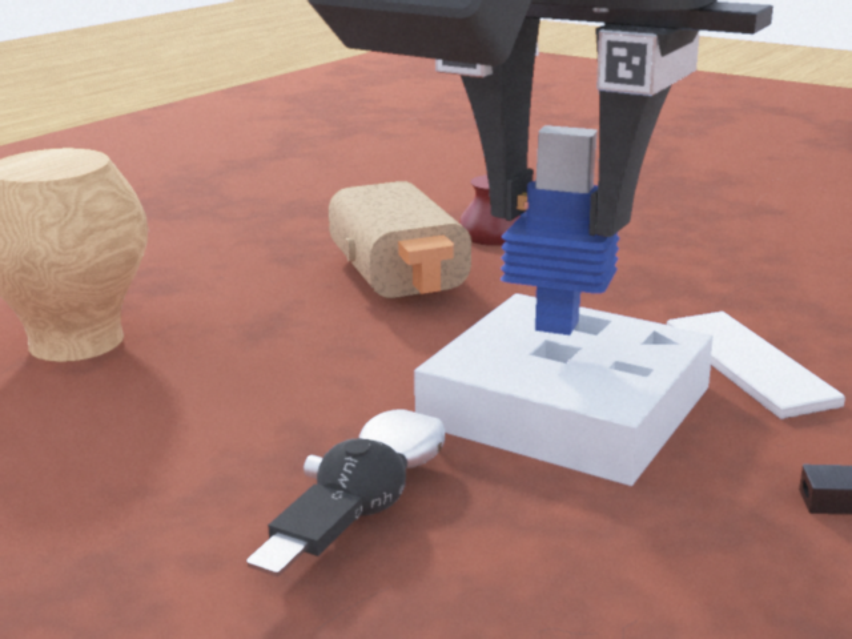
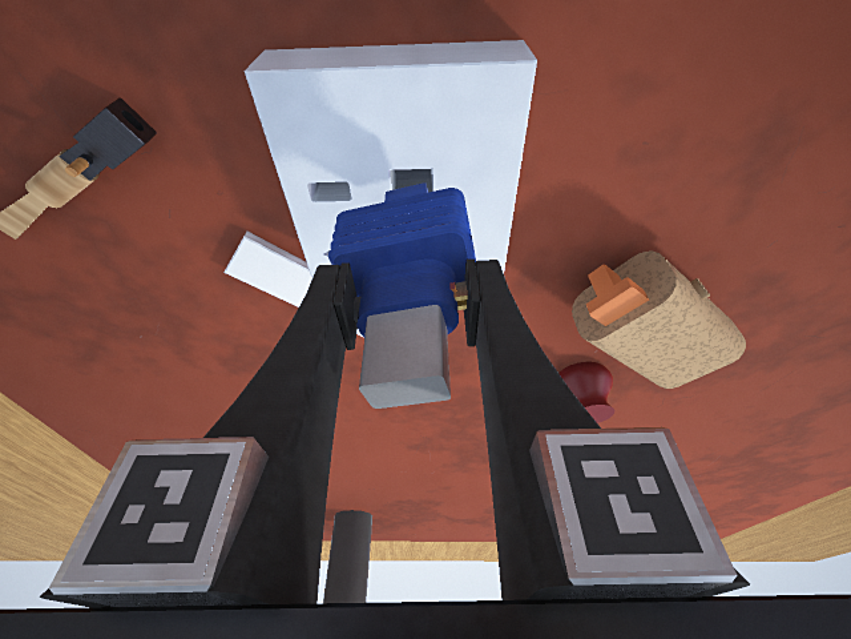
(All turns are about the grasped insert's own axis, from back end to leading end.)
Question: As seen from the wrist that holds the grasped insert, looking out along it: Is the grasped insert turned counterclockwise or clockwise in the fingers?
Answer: Counterclockwise
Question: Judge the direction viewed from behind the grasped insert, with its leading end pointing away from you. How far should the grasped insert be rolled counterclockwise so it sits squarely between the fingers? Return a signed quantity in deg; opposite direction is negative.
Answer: -12
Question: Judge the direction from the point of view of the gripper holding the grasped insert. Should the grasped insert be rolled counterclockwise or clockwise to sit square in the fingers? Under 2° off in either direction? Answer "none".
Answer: Clockwise
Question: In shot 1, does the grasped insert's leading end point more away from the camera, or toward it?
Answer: Away
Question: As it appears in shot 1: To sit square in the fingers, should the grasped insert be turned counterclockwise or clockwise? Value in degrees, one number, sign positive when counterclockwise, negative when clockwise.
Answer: -12
